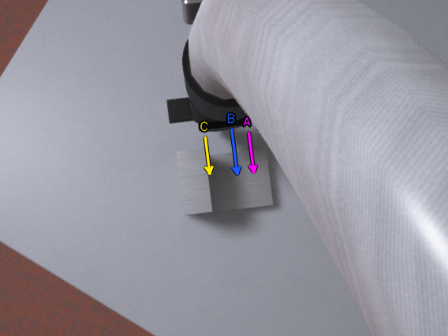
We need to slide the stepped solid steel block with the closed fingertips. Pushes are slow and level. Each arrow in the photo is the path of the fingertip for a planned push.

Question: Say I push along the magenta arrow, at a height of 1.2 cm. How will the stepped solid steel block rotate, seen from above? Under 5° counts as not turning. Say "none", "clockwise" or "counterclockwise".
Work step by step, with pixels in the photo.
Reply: The push goes from (248, 132) to (253, 171).
In the photo, it goes mostly down.
The center of mass is at (211, 183).
The push's line passes right of the center of mass.
Pushing down, right of the center of mass, turns it clockwise.
Answer: clockwise
